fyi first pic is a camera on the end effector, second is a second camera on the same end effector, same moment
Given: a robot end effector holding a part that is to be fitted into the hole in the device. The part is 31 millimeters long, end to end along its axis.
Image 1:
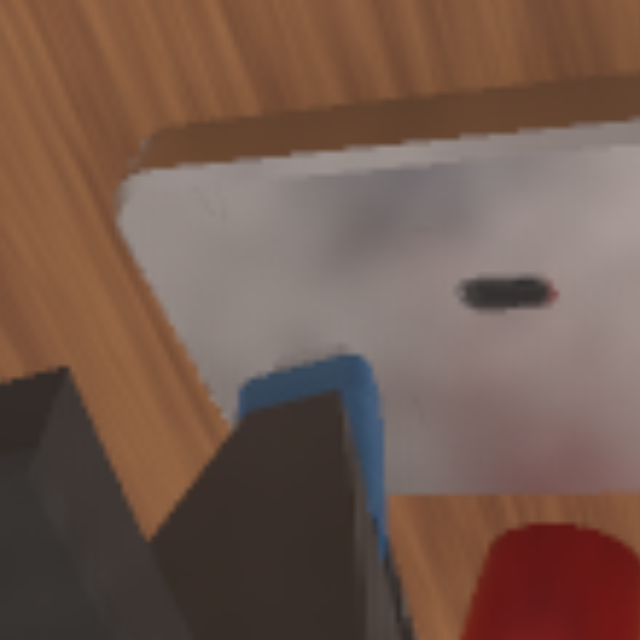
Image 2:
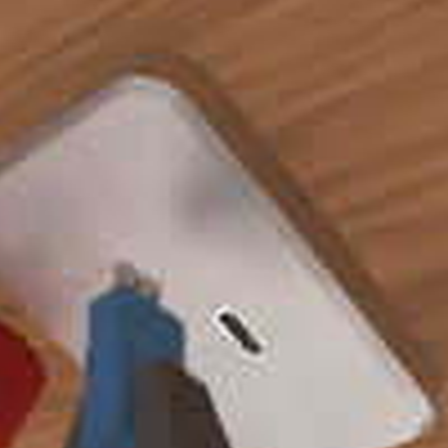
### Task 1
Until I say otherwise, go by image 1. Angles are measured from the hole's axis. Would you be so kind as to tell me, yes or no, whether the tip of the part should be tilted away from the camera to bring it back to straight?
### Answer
No
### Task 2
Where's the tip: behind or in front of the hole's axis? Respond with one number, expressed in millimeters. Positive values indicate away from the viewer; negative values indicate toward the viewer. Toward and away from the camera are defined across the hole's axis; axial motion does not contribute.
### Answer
+8.8
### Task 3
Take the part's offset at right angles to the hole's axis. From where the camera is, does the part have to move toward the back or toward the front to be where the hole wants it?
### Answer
front
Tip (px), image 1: (312, 360)
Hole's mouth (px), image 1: (506, 292)
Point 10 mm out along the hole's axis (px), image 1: (488, 366)
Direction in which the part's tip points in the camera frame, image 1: [0.00, -0.37, 0.93]
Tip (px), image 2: (137, 276)
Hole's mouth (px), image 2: (240, 333)
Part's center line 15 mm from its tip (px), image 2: (137, 361)
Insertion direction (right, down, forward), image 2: [0.42, -0.62, 0.67]
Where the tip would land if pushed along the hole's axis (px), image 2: (162, 239)
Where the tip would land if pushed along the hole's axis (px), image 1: (334, 300)
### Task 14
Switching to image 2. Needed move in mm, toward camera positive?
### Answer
-8.7 mm
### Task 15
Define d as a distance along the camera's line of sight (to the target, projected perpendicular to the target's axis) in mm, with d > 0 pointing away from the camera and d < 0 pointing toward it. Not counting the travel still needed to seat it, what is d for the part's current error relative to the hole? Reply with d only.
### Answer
-8.7
